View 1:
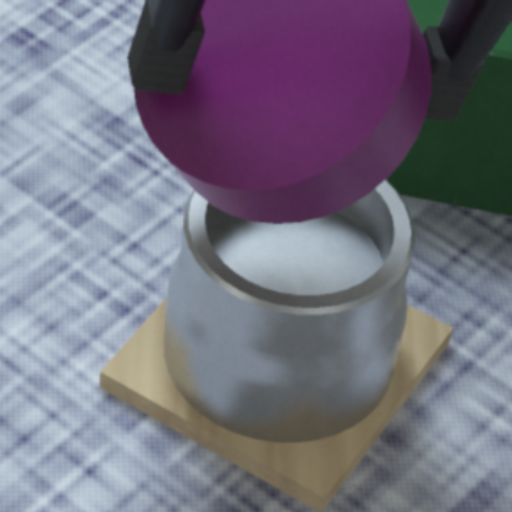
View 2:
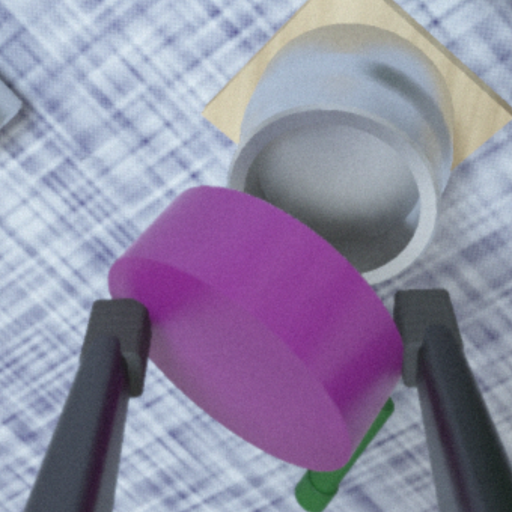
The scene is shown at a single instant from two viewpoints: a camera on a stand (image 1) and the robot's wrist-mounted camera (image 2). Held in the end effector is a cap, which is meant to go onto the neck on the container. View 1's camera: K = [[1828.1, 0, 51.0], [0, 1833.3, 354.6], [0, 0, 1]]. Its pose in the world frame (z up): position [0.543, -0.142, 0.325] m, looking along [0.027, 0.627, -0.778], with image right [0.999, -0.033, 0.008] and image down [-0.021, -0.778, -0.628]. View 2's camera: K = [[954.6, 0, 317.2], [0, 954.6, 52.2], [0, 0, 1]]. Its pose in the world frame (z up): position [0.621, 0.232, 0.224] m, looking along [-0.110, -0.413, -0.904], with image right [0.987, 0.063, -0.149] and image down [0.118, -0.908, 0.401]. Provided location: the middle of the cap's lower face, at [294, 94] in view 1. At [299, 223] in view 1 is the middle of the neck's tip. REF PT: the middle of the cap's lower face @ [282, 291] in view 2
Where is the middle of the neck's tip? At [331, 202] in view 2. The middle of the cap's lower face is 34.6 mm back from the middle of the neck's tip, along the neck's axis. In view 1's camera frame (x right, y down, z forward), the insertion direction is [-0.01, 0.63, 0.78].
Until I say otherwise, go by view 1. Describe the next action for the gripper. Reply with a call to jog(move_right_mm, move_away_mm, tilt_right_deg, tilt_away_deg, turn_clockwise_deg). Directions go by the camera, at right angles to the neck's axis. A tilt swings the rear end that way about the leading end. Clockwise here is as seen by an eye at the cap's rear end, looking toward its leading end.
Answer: jog(5.0, -0.6, 19, 25, 0)
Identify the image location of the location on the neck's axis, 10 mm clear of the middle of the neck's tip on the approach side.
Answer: [305, 189]
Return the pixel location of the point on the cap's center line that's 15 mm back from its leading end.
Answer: [272, 62]
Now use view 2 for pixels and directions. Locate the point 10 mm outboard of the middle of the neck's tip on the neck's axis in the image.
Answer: [324, 228]
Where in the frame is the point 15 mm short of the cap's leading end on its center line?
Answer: [233, 353]
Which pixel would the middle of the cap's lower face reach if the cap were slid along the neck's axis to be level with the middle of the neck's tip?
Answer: [310, 192]
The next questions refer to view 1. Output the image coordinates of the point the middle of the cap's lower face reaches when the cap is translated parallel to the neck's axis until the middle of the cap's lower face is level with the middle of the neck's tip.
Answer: [276, 217]
